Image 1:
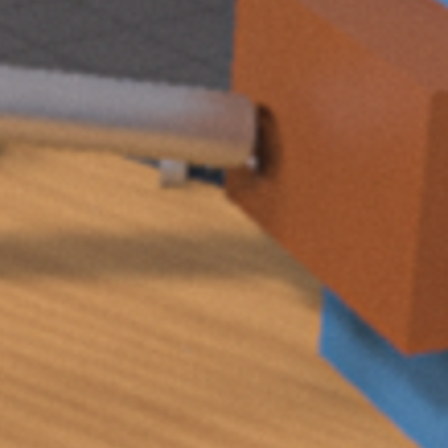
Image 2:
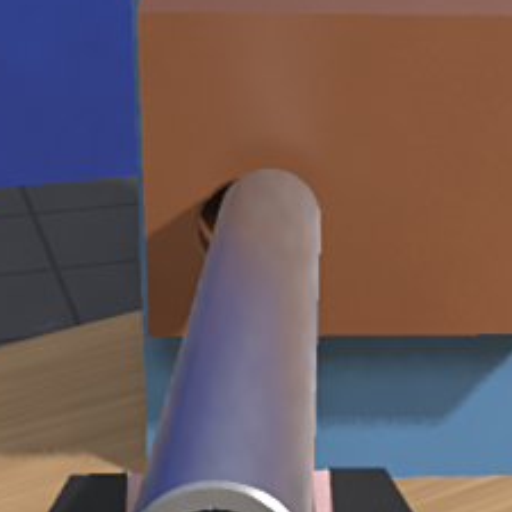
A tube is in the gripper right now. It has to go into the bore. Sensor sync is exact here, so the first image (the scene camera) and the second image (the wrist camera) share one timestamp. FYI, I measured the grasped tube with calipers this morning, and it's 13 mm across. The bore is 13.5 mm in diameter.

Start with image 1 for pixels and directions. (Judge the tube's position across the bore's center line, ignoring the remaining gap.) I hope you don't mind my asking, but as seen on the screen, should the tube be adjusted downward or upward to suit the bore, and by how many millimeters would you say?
Downward, 2.9 mm
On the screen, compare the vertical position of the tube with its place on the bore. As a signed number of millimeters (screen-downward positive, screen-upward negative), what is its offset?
-2.9 mm
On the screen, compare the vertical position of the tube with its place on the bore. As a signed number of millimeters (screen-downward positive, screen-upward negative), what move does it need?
+2.9 mm
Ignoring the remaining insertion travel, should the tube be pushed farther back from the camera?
Yes.
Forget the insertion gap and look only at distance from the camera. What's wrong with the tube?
Too close to the camera.
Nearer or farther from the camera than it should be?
nearer
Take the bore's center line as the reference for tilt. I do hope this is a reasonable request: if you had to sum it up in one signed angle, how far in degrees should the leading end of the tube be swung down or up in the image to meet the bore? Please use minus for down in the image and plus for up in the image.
+11.5°
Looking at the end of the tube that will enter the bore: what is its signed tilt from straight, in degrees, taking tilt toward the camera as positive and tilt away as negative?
-2.7°
